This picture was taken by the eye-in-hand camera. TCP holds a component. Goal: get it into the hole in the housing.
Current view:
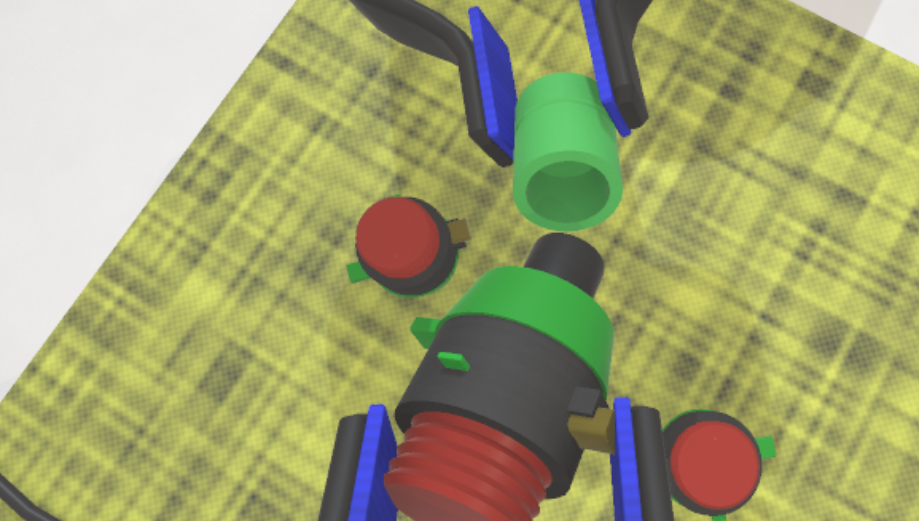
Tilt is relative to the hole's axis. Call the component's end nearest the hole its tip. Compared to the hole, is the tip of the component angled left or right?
Right.
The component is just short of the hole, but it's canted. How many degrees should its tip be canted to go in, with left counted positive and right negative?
+22°
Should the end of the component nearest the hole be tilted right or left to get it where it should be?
left
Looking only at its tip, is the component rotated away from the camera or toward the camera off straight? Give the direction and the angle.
Toward the camera, 5°
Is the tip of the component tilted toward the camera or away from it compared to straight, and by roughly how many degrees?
Toward the camera, 5°
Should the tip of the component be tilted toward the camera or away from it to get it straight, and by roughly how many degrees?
Away from the camera, 5°
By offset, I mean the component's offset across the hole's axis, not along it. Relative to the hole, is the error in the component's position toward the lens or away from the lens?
Away from the lens
